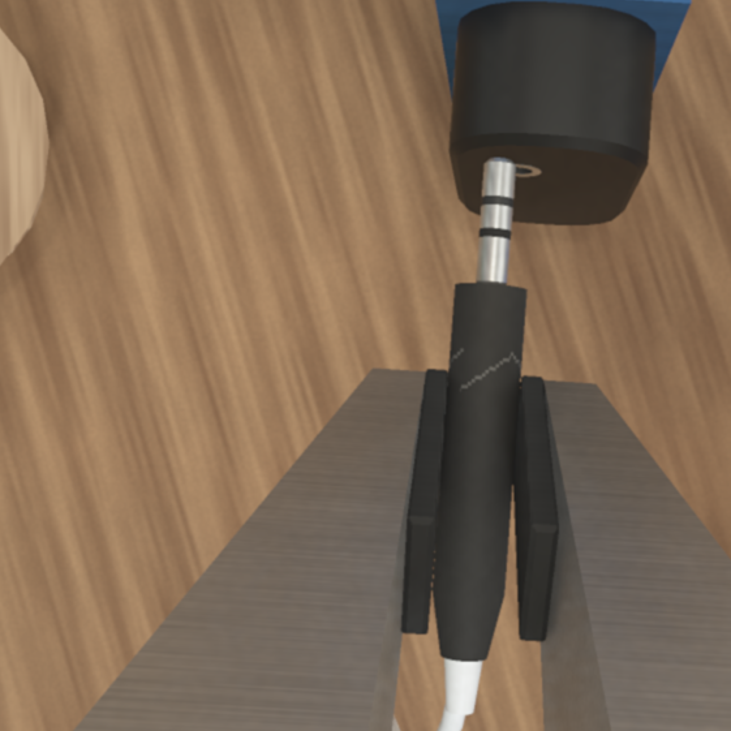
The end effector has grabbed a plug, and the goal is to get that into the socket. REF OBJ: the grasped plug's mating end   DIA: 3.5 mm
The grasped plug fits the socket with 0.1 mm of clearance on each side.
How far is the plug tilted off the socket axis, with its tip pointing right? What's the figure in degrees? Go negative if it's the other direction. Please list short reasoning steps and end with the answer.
Tip at [500, 160]
50 mm back along its center line: [466, 614]
If it were straight, that would be at [468, 617]
The difference has a component of 1.6 px left
At about 9.18 px/mm, that's 1.6 / 9.18 = 0.2 mm
Its back end leans asin(0.2 / 50) = 0° that way
Answer: 0
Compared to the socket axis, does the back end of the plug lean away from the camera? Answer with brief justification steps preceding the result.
If it were straight, the plug would be seen about 76° from end-on
It's seen about 78° from end-on
Its back end leans 78 - 76 = 2° away from the camera, so its tip points towards the camera
Answer: Yes
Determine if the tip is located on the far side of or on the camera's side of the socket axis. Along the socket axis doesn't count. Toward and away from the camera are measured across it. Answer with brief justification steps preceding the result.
Tip at [500, 160], socket at [518, 170]
Gap along the axis ≈ 4.0 mm
Pushed straight in, it lands at [503, 124]
Its miss has a component of 44.5 px towards the camera
Scale that way ≈ 2.19 px/mm
Offset = 44.5 / 2.19 = 20.3 mm
Answer: Camera's side
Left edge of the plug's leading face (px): [489, 159]
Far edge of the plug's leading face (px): [500, 162]
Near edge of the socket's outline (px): [518, 166]
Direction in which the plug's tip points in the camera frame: [0.07, -1.00, 0.00]
